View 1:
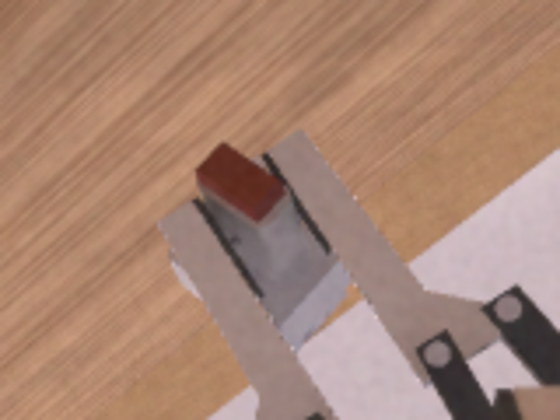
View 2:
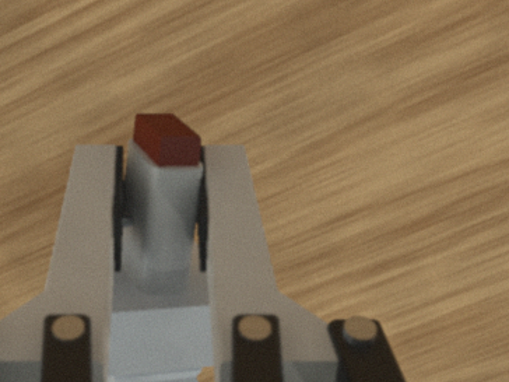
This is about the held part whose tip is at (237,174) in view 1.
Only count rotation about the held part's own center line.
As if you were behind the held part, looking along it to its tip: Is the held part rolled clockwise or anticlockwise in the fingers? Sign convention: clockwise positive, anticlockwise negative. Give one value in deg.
19
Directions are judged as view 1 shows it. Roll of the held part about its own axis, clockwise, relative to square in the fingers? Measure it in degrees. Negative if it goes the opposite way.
-19
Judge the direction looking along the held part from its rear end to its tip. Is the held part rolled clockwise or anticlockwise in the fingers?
clockwise
